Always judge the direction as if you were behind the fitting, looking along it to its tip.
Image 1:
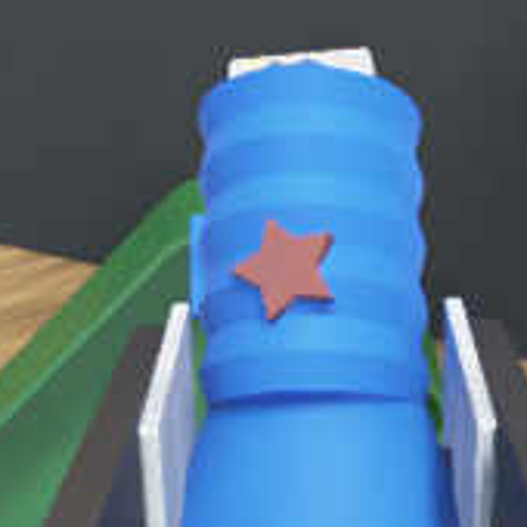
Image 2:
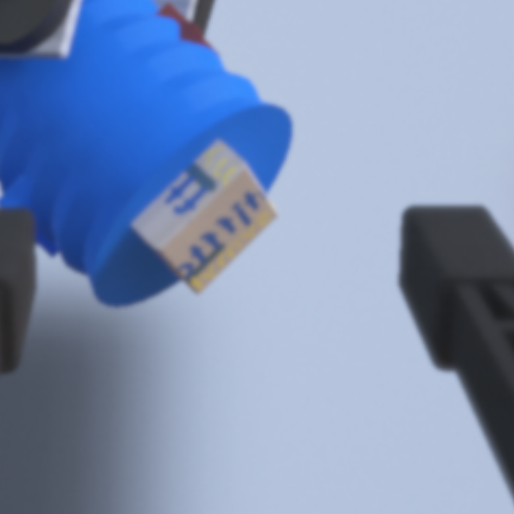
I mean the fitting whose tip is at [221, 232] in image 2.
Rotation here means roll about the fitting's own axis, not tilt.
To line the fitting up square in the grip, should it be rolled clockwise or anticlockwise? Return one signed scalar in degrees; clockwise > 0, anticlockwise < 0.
8
